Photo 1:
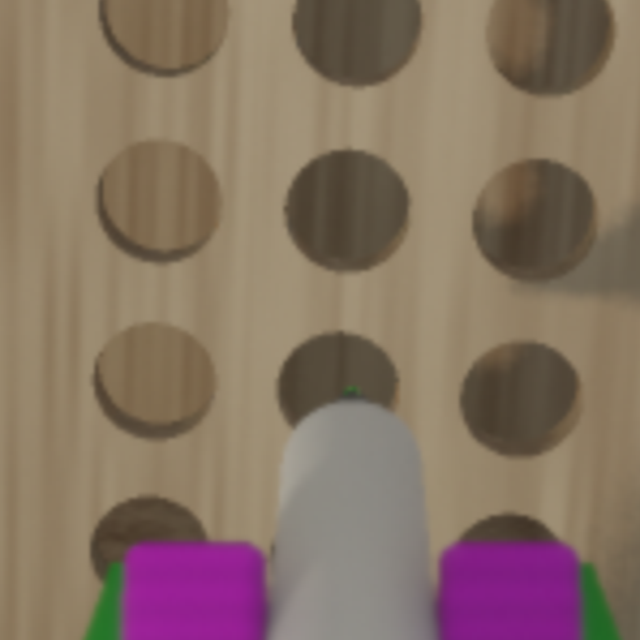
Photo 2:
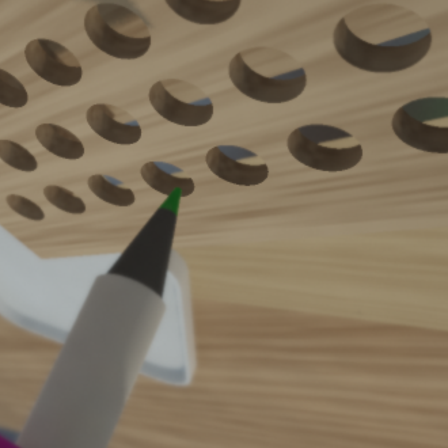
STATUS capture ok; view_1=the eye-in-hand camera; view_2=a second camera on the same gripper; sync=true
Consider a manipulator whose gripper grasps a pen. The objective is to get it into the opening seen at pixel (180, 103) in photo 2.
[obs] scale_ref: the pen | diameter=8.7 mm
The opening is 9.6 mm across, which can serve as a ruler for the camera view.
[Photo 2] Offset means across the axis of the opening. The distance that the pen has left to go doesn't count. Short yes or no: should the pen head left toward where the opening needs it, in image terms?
Yes
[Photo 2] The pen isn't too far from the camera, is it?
No, it isn't.
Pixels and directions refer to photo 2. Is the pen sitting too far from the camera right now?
No
